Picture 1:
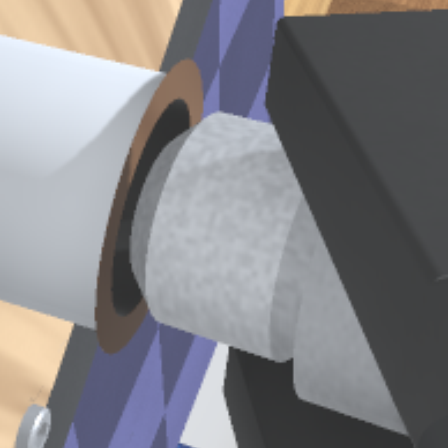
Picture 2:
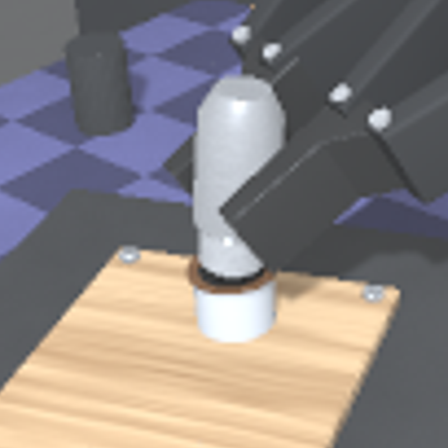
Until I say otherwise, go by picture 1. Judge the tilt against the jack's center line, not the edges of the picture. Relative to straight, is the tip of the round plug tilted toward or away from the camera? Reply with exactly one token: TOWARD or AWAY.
AWAY

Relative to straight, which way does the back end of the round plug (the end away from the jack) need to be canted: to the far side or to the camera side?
Far side

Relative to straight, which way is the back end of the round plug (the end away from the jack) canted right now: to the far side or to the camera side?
Camera side
